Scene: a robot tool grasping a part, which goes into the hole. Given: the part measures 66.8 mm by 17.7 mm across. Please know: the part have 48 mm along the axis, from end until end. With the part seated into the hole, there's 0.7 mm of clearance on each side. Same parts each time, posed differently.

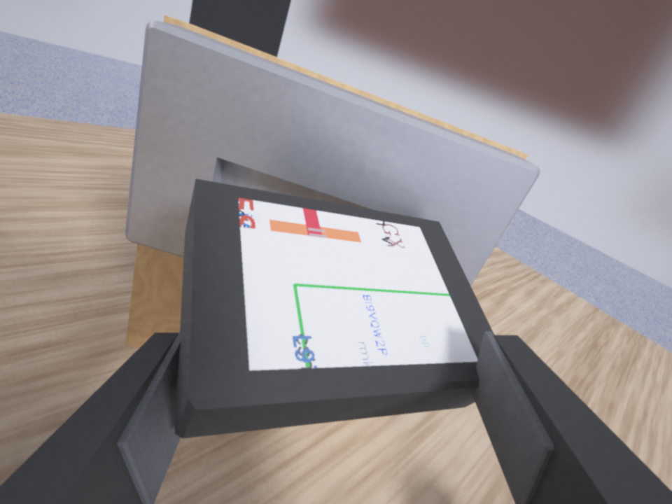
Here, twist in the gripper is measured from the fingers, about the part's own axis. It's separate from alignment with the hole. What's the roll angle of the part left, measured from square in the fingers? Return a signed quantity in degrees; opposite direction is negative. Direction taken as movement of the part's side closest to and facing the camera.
-24
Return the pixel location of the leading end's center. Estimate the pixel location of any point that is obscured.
[322, 223]
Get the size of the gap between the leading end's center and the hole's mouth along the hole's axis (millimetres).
14 mm

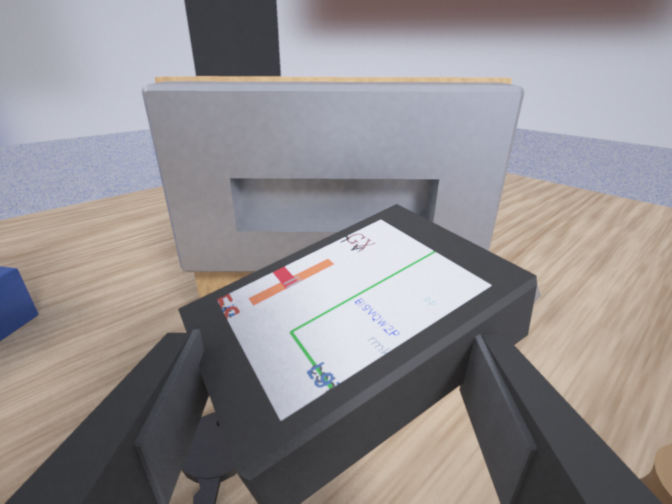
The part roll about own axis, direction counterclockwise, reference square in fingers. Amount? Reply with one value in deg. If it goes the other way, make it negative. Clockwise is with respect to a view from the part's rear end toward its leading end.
12
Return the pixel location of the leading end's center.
[304, 273]
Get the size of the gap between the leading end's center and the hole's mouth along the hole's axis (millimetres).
27 mm

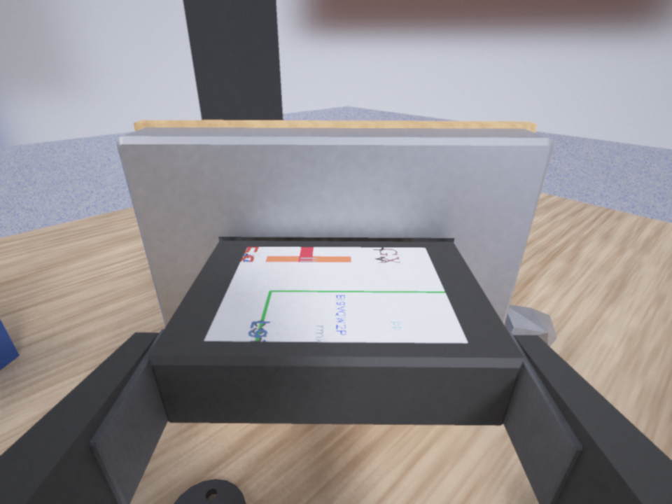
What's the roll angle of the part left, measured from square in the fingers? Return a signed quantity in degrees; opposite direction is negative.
0
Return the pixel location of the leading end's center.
[336, 266]
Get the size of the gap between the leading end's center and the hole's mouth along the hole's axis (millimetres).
0 mm

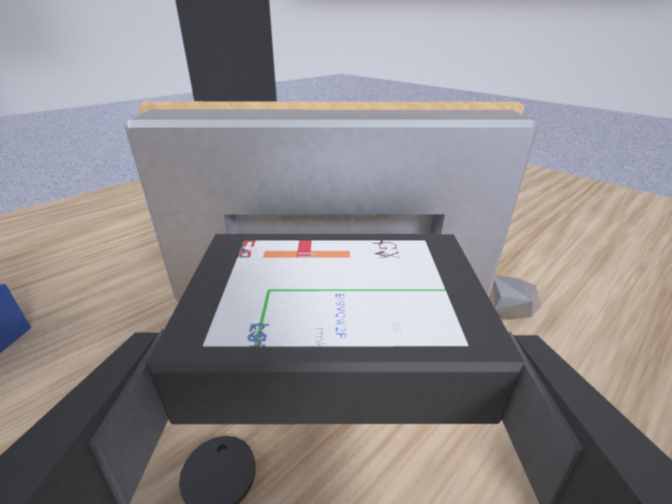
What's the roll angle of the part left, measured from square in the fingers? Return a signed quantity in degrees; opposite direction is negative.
0
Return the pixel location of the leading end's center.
[334, 258]
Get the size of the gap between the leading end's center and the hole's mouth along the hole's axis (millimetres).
11 mm
